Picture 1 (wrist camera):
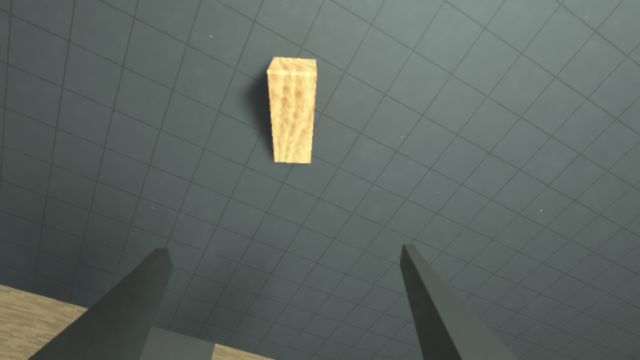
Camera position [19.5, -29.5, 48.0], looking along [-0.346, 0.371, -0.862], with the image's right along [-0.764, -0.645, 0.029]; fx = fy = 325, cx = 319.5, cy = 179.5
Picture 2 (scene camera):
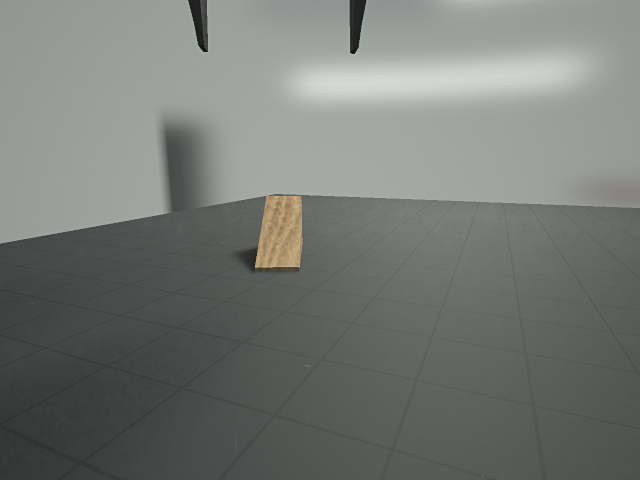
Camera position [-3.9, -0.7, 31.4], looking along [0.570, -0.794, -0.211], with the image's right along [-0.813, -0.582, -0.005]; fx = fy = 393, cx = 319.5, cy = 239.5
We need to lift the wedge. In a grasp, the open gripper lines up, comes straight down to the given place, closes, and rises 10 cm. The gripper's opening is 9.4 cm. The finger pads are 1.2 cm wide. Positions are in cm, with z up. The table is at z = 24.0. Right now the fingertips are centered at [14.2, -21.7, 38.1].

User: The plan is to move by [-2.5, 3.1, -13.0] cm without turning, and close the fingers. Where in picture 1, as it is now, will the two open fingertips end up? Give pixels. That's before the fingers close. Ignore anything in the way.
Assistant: [239, 179] and [355, 178]

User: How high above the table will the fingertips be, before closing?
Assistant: 1.1 cm

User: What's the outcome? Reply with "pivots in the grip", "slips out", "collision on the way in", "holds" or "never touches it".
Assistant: never touches it
